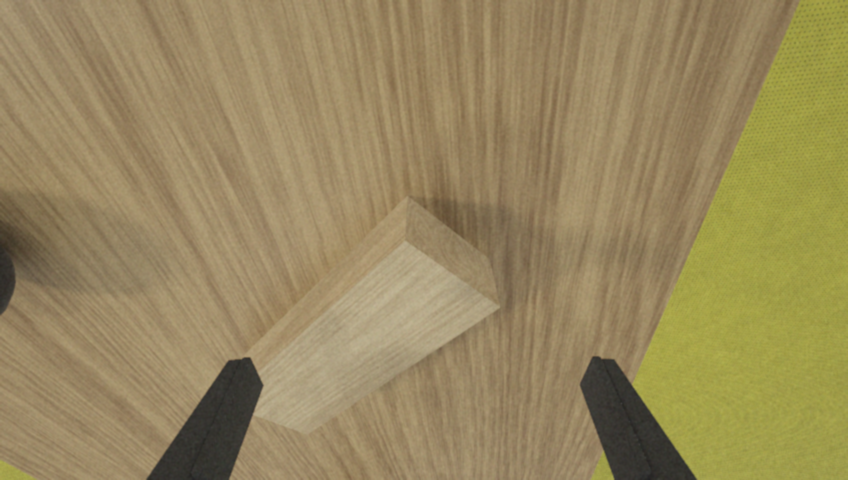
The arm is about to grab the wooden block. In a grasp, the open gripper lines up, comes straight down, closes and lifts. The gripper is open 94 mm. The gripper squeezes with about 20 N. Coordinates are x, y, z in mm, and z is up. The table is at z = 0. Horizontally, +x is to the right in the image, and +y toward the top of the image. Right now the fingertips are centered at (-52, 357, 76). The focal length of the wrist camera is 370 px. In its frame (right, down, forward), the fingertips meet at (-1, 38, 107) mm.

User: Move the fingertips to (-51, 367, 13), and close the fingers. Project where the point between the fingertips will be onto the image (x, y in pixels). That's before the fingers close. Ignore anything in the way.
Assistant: (423, 217)

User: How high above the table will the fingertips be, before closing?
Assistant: 13 mm

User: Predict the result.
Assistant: It slips out as the fingers close.

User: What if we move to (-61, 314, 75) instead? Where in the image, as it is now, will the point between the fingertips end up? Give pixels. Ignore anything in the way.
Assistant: (395, 437)

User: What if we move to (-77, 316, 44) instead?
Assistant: (363, 358)

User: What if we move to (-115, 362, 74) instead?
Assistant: (197, 354)

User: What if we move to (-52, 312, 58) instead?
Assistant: (422, 394)
